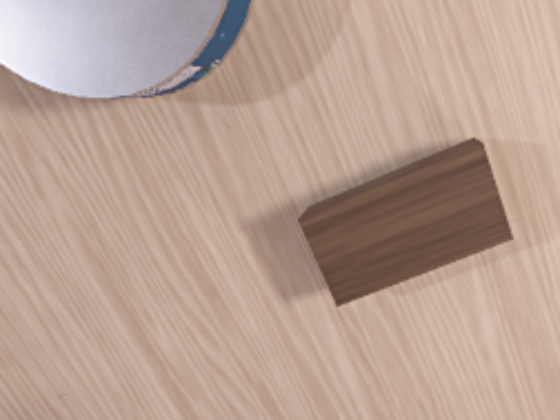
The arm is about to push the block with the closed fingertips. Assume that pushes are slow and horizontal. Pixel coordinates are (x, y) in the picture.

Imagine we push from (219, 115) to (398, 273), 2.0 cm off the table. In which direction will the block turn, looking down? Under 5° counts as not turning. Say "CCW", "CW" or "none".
CCW
